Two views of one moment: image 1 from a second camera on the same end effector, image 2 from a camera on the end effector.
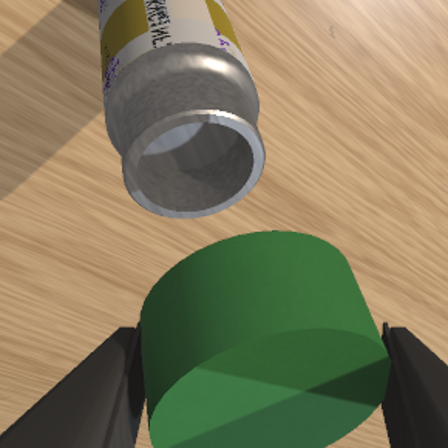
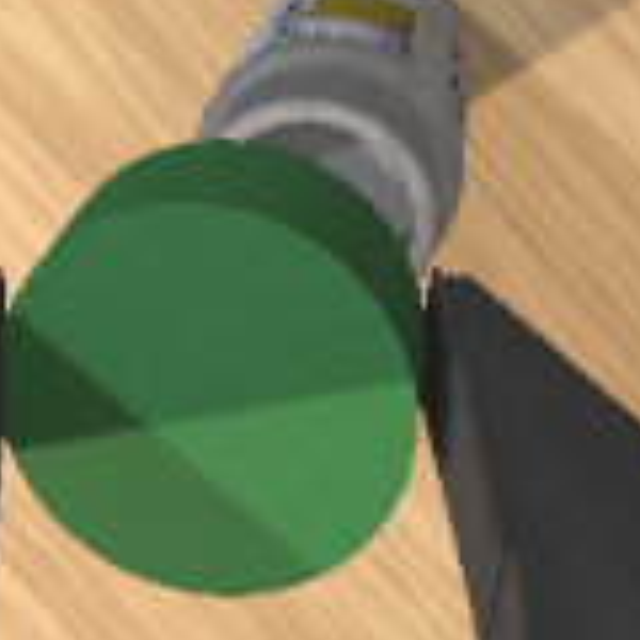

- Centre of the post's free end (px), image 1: (196, 169)
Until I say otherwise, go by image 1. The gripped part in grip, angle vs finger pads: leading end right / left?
Left
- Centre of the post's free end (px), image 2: (309, 219)
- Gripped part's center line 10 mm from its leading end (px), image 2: (211, 374)
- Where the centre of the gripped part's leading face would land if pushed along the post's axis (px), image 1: (214, 173)
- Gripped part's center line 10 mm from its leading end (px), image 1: (265, 370)
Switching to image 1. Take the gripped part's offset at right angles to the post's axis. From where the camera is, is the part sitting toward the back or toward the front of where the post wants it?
back
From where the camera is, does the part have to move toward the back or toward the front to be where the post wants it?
front
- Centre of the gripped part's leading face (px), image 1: (249, 305)
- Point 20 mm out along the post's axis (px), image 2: (284, 300)
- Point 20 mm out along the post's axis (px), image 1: (216, 258)
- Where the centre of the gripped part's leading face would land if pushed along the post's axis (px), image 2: (278, 201)
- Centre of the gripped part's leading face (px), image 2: (233, 318)
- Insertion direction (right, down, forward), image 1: [-0.23, -0.55, 0.80]
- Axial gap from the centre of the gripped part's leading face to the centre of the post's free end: 28 mm
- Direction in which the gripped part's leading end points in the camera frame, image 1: [-0.23, -0.55, 0.80]
